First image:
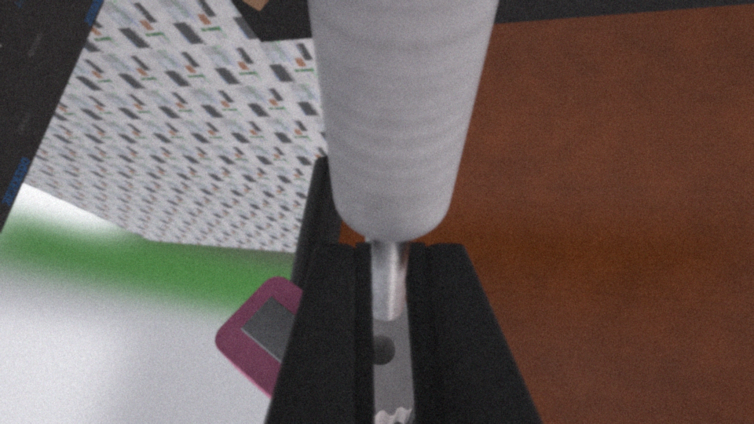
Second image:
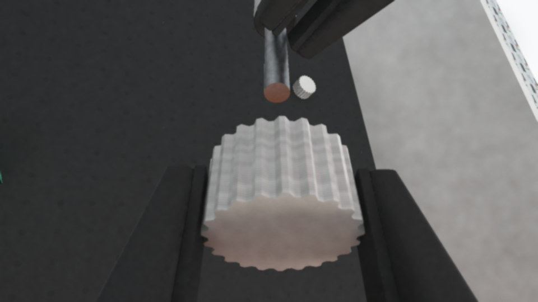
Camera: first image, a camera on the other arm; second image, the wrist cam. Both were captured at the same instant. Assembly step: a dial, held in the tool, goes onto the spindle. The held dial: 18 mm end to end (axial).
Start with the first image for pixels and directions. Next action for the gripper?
Shift the dial 0.8 mm right and 1.3 mm farther from the camera. Then slide it straight on.
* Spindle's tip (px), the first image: (385, 303)
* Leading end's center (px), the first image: (380, 349)
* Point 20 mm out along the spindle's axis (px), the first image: (384, 335)
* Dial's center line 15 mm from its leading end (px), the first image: (379, 366)
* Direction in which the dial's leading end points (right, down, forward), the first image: [0.01, -0.55, -0.84]
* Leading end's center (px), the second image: (279, 166)
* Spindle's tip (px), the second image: (277, 92)
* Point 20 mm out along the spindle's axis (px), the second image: (278, 146)
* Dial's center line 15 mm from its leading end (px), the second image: (282, 226)
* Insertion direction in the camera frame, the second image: [0.00, -0.76, 0.65]
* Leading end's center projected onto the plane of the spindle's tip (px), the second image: (277, 88)
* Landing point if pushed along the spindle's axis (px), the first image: (381, 309)
